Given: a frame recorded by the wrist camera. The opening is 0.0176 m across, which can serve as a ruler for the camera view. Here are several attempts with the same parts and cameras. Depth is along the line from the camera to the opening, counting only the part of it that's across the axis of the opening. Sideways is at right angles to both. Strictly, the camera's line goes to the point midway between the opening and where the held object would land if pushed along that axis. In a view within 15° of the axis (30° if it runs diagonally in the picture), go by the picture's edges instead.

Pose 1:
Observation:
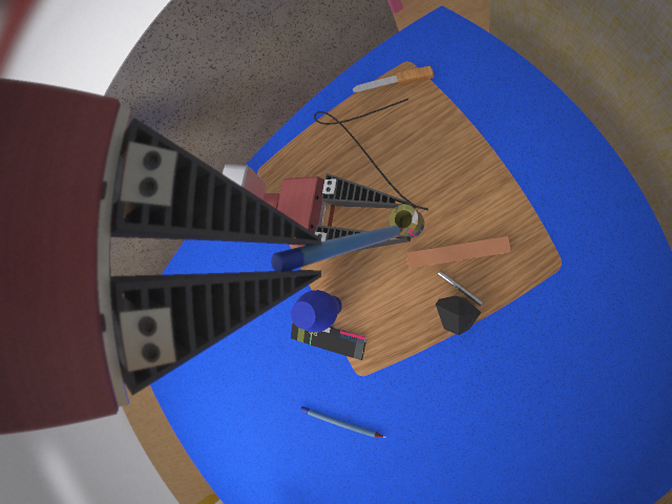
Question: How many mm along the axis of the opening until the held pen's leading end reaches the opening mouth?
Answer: Hard to tell at this size: probably 0 to 11 mm. A closer look would help.

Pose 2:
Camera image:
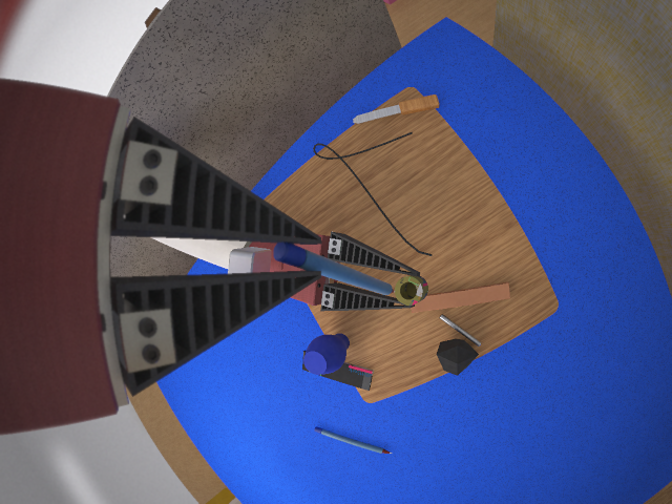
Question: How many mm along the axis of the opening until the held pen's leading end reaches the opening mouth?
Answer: Hard to tell at this size: probably 0 to 25 mm. A closer look would help.

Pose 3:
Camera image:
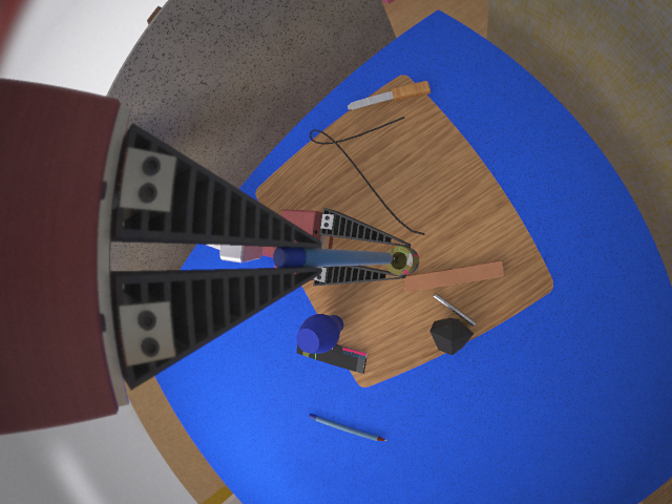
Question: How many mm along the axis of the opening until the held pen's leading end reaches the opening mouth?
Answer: Hard to tell at this size: probably 0 to 21 mm. A closer look would help.

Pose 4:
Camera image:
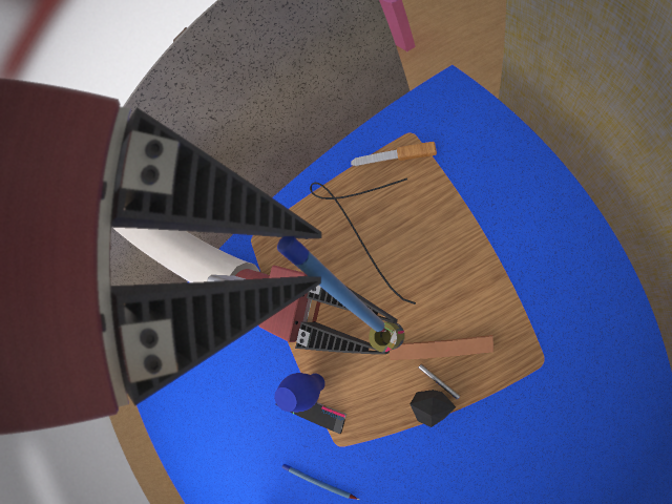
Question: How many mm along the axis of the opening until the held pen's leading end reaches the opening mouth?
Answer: Hard to tell at this size: probably 0 to 17 mm. A closer look would help.
